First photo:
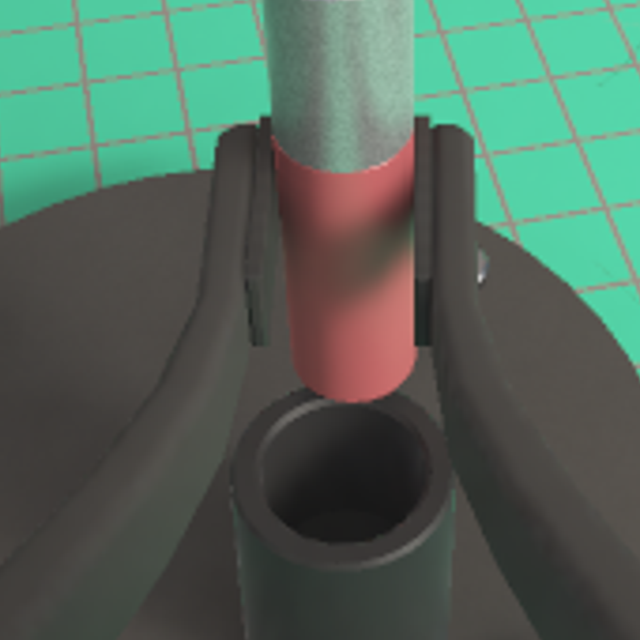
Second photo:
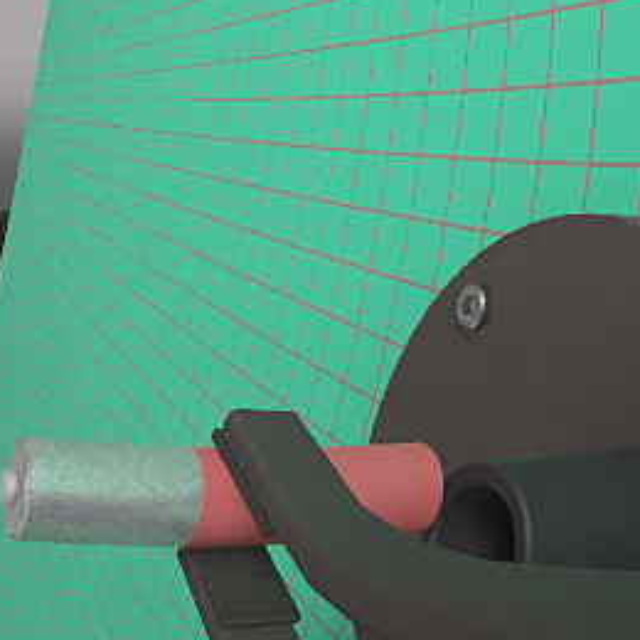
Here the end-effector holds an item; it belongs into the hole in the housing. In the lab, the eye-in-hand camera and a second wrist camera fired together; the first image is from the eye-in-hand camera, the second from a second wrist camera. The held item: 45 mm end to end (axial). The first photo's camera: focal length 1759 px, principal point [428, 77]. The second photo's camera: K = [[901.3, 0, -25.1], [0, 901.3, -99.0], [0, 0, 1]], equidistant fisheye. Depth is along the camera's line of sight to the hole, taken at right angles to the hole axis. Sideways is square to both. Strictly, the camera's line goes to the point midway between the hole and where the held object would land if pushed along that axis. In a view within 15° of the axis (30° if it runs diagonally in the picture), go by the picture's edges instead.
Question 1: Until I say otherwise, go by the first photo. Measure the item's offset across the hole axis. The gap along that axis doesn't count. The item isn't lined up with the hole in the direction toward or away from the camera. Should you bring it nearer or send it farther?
Nearer

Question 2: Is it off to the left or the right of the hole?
right

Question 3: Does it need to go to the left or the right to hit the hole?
left

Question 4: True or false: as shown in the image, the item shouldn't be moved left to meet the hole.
False
